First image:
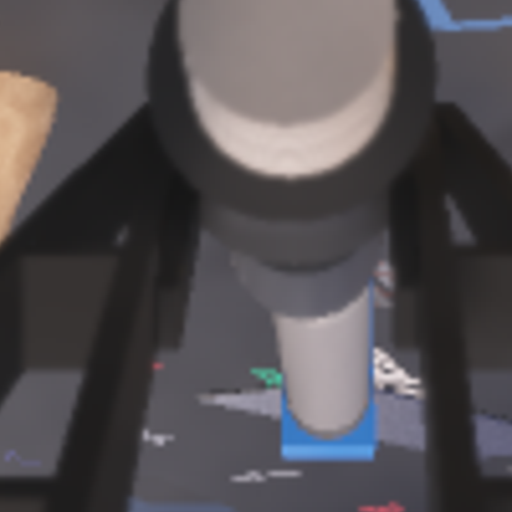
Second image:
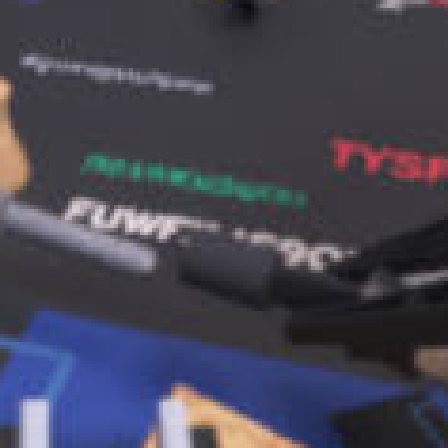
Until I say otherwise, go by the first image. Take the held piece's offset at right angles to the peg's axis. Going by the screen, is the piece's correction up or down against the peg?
The correction is up on the screen.
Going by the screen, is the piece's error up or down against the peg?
The error is down on the screen.
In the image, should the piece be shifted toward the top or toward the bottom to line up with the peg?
Toward the top
